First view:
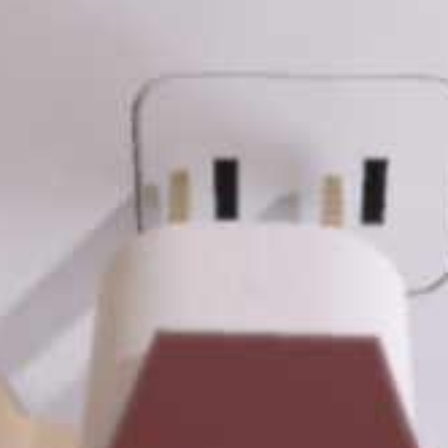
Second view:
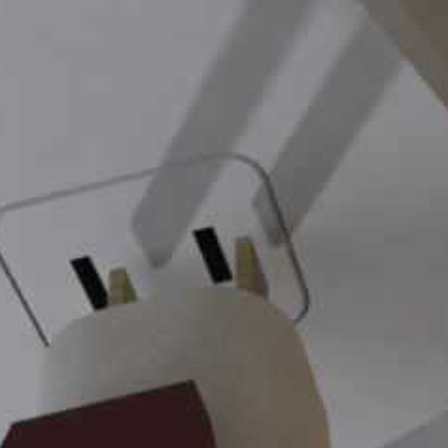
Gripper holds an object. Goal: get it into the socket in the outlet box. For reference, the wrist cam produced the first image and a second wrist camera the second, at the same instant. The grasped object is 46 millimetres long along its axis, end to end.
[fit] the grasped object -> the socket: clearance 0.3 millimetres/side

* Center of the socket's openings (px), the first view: (300, 192)
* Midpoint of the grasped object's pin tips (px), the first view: (256, 200)
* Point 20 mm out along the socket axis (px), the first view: (310, 339)
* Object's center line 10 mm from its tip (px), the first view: (254, 276)
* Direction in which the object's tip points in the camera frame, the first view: [-0.03, -0.74, 0.67]
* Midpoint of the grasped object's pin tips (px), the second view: (189, 275)
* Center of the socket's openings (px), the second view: (152, 270)
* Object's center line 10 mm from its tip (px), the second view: (188, 341)
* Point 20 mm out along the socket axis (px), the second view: (142, 415)
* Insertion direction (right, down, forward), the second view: [0.00, -0.78, 0.63]
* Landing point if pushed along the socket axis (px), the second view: (190, 264)
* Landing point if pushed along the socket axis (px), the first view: (256, 188)

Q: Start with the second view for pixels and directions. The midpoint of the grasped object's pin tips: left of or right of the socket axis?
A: Right

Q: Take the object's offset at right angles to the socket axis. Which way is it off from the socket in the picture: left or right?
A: Right

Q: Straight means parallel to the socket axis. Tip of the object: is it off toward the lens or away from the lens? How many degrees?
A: Away from the lens, 3.3°

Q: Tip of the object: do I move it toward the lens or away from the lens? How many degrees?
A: Toward the lens, 3.3°

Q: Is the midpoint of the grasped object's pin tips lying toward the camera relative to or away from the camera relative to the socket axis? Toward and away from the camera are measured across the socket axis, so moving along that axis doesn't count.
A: Toward

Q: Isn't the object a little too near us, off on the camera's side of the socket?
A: Yes
